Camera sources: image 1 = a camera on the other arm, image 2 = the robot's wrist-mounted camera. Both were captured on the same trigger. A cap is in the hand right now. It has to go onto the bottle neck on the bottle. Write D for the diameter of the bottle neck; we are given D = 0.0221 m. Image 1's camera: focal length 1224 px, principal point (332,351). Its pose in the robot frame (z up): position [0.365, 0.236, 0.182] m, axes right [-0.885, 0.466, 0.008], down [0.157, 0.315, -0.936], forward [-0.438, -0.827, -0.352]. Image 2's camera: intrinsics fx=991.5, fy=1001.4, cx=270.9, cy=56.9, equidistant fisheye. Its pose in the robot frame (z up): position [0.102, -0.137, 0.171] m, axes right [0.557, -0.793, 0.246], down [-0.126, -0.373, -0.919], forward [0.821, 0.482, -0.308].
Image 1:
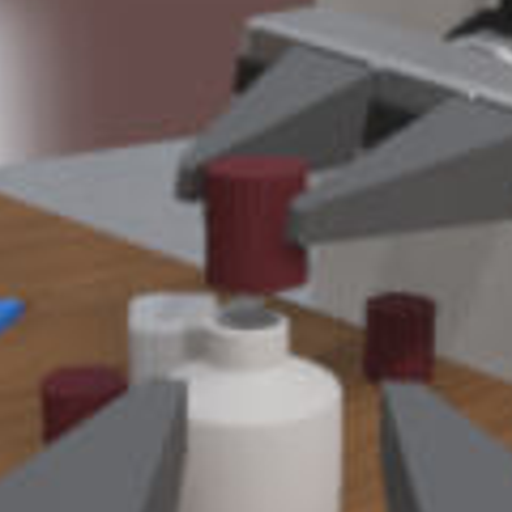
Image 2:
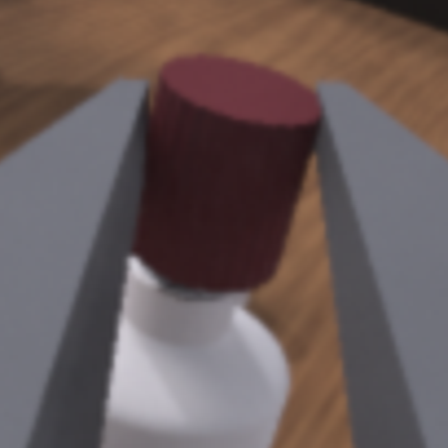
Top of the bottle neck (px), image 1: (246,320)
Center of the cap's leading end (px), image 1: (257,278)
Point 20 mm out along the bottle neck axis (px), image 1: (245,249)
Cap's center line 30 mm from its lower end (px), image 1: (255,171)
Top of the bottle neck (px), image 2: (186,266)
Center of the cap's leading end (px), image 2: (201,248)
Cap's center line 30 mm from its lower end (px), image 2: (241,95)
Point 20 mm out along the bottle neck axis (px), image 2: (209,174)
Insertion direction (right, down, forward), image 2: [-0.25, 0.92, 0.31]
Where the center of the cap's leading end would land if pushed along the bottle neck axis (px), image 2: (191,291)
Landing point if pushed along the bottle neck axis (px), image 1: (258,310)
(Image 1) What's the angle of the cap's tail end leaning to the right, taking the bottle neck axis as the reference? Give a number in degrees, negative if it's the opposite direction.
0
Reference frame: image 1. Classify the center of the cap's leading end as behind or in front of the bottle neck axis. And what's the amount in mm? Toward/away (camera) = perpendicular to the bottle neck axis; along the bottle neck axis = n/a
Behind, 7.9 mm
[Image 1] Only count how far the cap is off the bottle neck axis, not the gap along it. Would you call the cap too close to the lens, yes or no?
No
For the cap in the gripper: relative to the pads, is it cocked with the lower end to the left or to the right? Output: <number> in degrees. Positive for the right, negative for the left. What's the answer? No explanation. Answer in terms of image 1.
12
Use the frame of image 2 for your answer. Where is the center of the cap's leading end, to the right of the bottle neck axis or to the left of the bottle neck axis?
Right
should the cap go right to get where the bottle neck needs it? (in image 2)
no
